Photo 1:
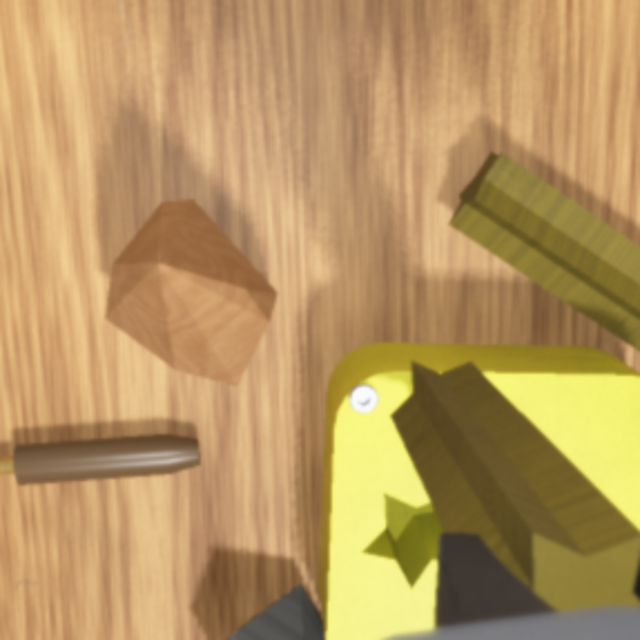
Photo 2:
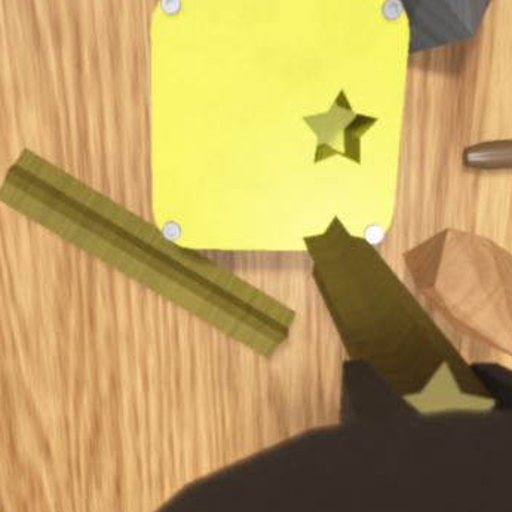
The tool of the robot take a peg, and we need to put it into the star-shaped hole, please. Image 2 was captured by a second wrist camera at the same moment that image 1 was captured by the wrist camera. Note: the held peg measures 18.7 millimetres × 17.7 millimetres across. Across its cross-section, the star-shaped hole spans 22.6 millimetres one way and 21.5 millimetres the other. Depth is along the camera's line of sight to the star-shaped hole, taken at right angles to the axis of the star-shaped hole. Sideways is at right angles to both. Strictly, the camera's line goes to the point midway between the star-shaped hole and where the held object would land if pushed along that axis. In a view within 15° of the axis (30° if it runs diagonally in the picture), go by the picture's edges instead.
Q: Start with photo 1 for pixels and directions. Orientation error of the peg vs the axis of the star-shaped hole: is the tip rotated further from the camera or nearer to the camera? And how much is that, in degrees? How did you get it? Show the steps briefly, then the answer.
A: If it were straight, the peg would be seen about 16° from end-on
It's seen about 15° from end-on
Its rear end leans 16 - 15 = 1° nearer to the camera, so its tip points further from the camera
Answer: 1° further

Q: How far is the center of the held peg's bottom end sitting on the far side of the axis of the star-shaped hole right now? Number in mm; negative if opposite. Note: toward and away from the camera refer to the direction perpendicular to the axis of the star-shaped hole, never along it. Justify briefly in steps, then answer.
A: Tip at [438, 401], star-shaped hole at [414, 537]
Gap along the axis ≈ 11.0 mm
Pushed straight in, it lands at [430, 388]
Its miss has a component of 126.7 px nearer to the camera
Scale that way ≈ 4.63 px/mm
Offset = 126.7 / 4.63 = 27.4 mm
Answer: -27.4
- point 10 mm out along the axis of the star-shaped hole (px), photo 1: [421, 554]
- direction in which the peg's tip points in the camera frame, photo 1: [0.00, -0.26, 0.97]
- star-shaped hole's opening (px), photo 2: [339, 130]
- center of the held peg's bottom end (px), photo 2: [333, 248]
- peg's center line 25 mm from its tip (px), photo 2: [348, 273]
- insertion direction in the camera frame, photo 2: [-0.02, -0.32, 0.95]
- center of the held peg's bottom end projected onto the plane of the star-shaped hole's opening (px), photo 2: [327, 239]
